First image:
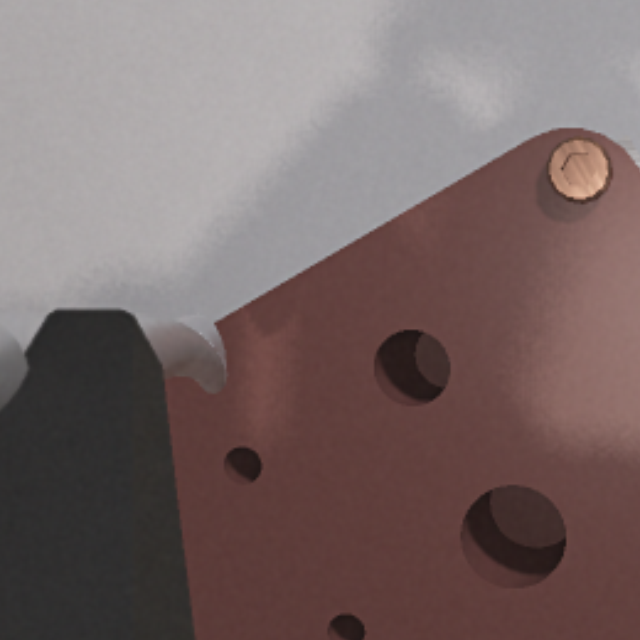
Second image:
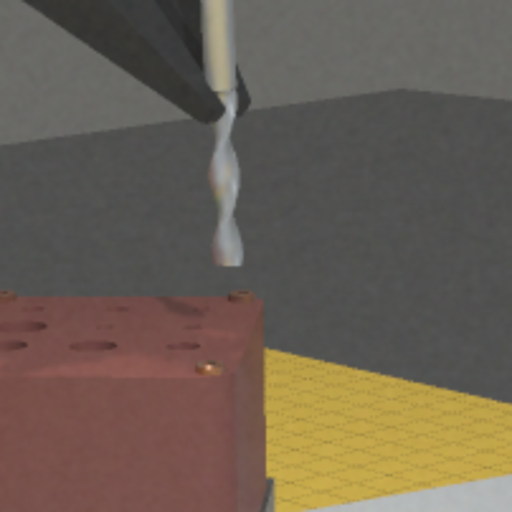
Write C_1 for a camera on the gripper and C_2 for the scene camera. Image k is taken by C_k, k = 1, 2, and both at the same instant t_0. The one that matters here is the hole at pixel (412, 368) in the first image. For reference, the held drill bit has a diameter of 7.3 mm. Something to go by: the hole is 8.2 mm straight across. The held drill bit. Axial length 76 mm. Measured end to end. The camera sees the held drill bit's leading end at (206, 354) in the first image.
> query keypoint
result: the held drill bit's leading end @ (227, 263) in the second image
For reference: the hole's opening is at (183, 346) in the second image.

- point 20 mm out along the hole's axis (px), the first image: (358, 386)
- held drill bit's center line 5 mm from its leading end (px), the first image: (187, 355)
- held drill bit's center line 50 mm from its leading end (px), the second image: (219, 54)
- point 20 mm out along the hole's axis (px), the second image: (181, 261)
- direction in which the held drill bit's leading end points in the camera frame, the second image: [0.07, 0.96, 0.27]
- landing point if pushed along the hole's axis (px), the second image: (229, 336)
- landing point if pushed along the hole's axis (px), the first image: (274, 342)

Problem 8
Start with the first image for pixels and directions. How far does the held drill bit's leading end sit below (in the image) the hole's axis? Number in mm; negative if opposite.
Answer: -6

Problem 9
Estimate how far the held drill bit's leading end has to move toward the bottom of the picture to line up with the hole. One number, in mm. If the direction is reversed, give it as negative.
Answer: +6

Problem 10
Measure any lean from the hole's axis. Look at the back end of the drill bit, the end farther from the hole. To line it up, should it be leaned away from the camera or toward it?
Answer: Away

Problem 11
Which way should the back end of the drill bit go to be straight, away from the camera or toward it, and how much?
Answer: Away from the camera, 6 degrees.

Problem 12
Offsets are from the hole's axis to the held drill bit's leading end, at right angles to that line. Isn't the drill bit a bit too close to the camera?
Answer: No

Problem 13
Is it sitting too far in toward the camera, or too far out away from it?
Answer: Too far out away from it
